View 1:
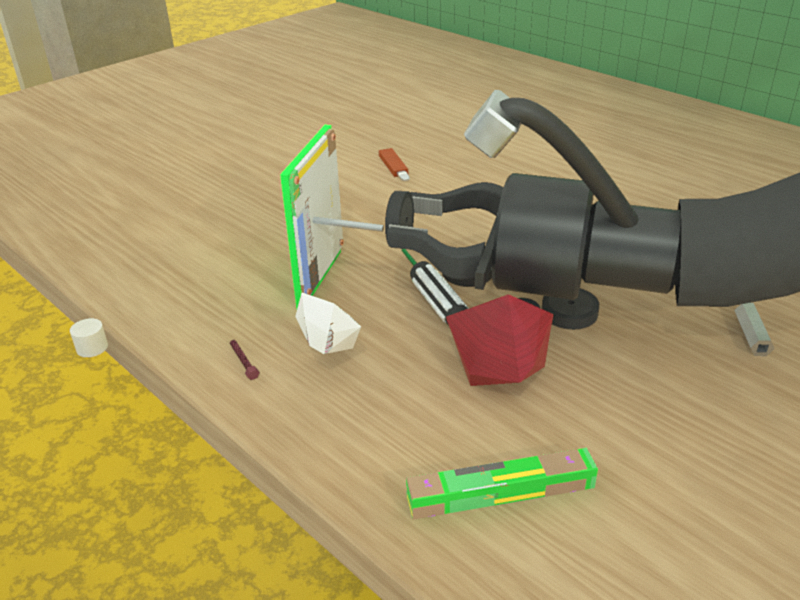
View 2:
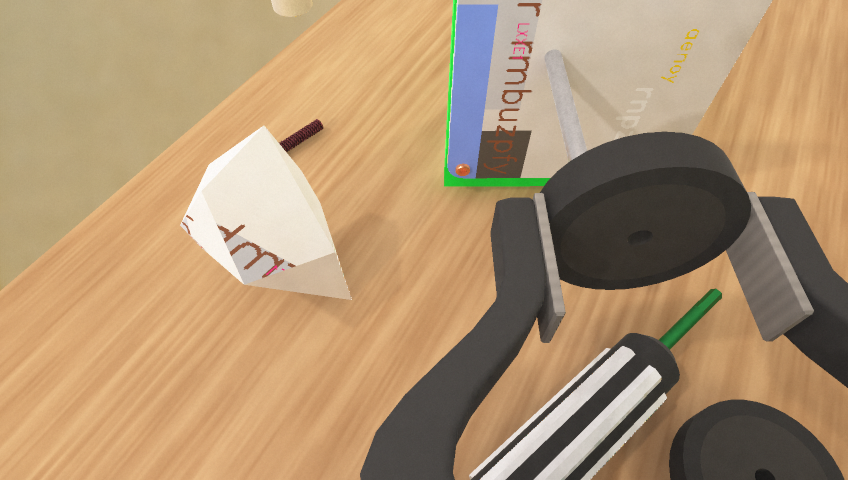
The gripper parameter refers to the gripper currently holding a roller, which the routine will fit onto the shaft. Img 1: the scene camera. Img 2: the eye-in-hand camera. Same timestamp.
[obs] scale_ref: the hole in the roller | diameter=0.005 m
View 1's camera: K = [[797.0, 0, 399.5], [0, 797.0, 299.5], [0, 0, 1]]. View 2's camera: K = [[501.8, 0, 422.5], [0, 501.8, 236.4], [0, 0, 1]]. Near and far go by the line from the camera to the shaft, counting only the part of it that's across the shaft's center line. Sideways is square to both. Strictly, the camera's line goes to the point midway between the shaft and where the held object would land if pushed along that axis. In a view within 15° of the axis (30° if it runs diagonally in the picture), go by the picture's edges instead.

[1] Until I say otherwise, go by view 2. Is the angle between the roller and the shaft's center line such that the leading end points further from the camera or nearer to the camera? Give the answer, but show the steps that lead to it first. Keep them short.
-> Leading end at (627, 201)
10 mm back along its center line: (640, 239)
If it were straight, that would be at (639, 240)
The difference has a component of 1.1 px nearer to the camera
At about 2.59 px/mm, that's 1.1 / 2.59 = 0.4 mm
Its tail end leans asin(0.4 / 10) = 2° that way, so its leading end points further from the camera
Final answer: Further
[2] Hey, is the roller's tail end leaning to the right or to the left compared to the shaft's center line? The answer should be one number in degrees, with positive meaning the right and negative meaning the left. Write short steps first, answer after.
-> Leading end at (627, 201)
10 mm back along its center line: (640, 239)
If it were straight, that would be at (639, 240)
The difference has a component of 1.0 px to the right
At about 5.4 px/mm, that's 1.0 / 5.4 = 0.2 mm
Its tail end leans asin(0.2 / 10) = 1° that way, so its leading end points to the left
Final answer: +1
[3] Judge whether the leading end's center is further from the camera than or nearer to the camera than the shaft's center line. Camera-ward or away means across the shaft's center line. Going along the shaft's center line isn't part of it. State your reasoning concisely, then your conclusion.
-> View 2: leading end at (627, 201), shaft at (587, 195)
View 1: leading end at (393, 219), shaft at (383, 228)
Let g be the gap along the axis, d the offset away from view 2's camera, and s the offset to the right in view 2
s ≈ 7.5 mm
In view 2 it looks 3.3 mm out along the axis: 0.8 g + 0.6 d - 0.02 s = 3.3
In view 1 it looks -7.3 mm across the axis (down is positive): 0.54 d - 0.84 s = -7.3
Solving: g = 5.7 mm, d = -1.9 mm
Final answer: Nearer
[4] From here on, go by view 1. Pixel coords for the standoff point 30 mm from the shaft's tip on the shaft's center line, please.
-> (425, 233)
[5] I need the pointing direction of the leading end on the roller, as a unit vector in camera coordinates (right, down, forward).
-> [-0.96, -0.10, 0.26]
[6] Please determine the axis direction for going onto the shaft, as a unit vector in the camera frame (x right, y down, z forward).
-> [-0.96, -0.14, 0.24]
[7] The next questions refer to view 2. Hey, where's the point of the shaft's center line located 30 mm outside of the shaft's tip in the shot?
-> (618, 316)
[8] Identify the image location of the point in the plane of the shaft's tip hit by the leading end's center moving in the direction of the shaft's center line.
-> (621, 181)
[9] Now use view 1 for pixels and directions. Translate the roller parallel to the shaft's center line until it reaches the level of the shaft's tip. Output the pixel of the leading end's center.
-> (385, 218)
